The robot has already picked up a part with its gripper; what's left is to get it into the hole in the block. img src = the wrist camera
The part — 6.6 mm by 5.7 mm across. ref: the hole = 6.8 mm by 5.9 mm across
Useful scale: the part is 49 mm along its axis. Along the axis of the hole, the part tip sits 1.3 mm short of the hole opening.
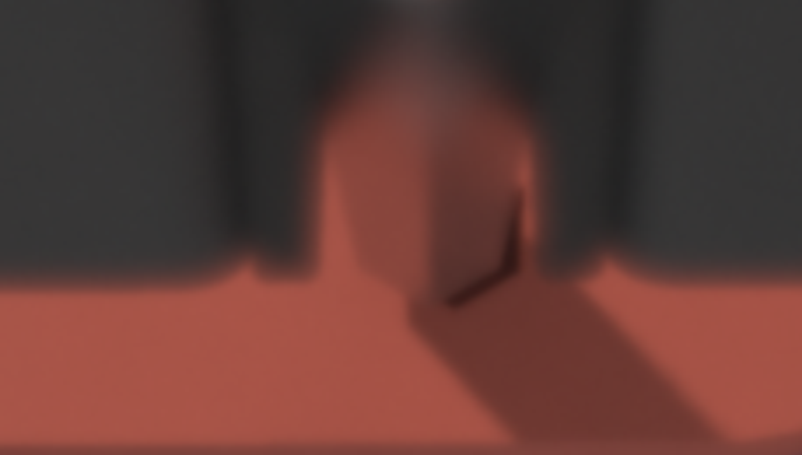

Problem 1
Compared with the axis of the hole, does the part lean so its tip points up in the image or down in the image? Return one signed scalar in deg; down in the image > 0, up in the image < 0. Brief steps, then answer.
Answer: Tip at (427, 229)
30 mm back along its center line: (426, 54)
If it were straight, that would be at (426, 54)
The difference has a component of 0.0 px down in the image
At about 36.28 px/mm, that's 0.0 / 36.28 = 0.0 mm
Its rear end leans asin(0.0 / 30) = 0° that way
So: 0

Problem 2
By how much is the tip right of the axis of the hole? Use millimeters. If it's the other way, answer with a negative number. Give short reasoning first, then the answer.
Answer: Tip at (427, 229), hole at (454, 229)
Gap along the axis ≈ 1.3 mm
Pushed straight in, it lands at (427, 234)
Its miss has a component of 26.9 px left
Scale that way ≈ 24.09 px/mm
Offset = 26.9 / 24.09 = 1.1 mm
So: -1.1
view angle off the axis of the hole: 9 degrees
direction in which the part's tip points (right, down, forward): [0.02, 0.16, 0.99]
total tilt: 0 degrees
